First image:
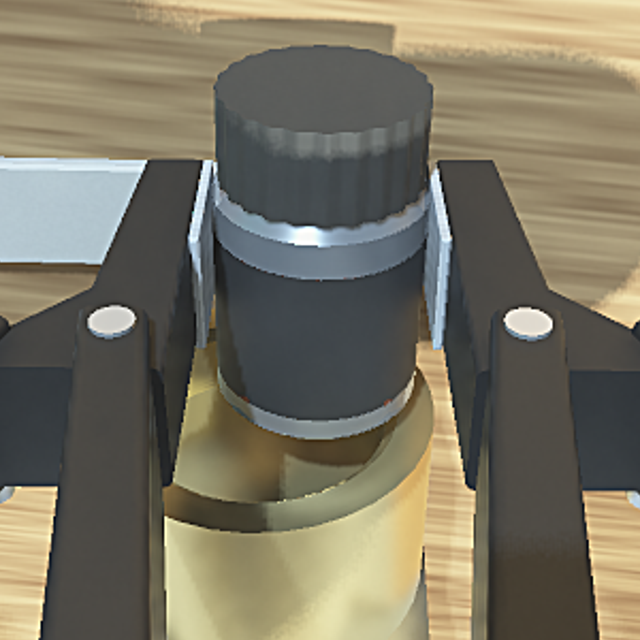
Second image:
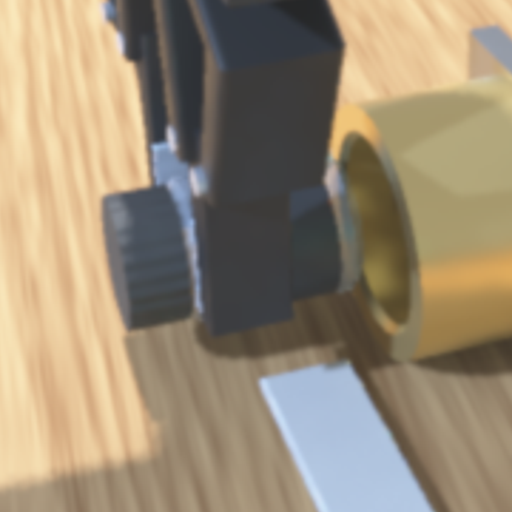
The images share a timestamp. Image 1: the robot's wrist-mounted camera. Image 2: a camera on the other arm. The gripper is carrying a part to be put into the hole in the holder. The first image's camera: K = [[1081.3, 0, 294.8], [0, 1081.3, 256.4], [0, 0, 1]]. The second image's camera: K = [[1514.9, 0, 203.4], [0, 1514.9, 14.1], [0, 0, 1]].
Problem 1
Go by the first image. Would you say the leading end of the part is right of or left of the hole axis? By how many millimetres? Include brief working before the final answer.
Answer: Leading end at x=315, y=383, hole at x=260, y=402
Gap along the axis ≈ 3.1 mm
Pushed straight in, it lands at x=315, y=399
Its miss has a component of 55.1 px right
Scale that way ≈ 6.96 px/mm
Offset = 55.1 / 6.96 = 7.9 mm
So: Right, 7.9 mm

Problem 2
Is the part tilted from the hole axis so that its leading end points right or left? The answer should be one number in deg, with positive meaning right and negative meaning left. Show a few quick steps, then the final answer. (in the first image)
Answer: Leading end at x=315, y=383
30 mm back along its center line: x=320, y=199
If it were straight, that would be at x=317, y=199
The difference has a component of 2.8 px right
At about 7.85 px/mm, that's 2.8 / 7.85 = 0.4 mm
Its rear end leans asin(0.4 / 30) = 1° that way, so its leading end points left
So: -1

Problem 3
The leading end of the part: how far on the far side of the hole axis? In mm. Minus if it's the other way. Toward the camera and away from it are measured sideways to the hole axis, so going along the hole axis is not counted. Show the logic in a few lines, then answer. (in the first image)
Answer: The first image: leading end at x=315, y=383, hole at x=260, y=402
The second image: leading end at x=343, y=217, hole at x=372, y=231
Let g be the gap along the axis, d the offset away from the first image's camera, and s the offset to the right in the first image
s ≈ 7.9 mm
In the first image it looks 2.5 mm out along the axis: 0.76 g + 0.64 d - 0.02 s = 2.5
In the second image it looks -3.8 mm across the axis (down is positive): 0.84 d - 0.54 s = -3.8
Solving: g = 3.0 mm, d = 0.6 mm
So: 0.6

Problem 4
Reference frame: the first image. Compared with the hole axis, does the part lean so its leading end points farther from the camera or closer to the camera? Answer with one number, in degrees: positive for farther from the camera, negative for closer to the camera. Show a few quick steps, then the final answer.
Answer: Leading end at x=315, y=383
30 mm back along its center line: x=320, y=199
If it were straight, that would be at x=317, y=199
The difference has a component of 0.2 px closer to the camera
At about 3.87 px/mm, that's 0.2 / 3.87 = 0.1 mm
Its rear end leans asin(0.1 / 30) = 0° that way
So: 0
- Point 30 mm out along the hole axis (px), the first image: x=256, y=222
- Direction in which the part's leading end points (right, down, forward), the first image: [-0.01, 0.84, 0.54]
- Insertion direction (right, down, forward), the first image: [0.00, 0.84, 0.54]
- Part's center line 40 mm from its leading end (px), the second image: x=144, y=257
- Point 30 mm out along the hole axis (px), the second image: x=221, y=263
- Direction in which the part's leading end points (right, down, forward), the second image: [0.97, -0.16, 0.20]
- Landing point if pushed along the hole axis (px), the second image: x=358, y=214
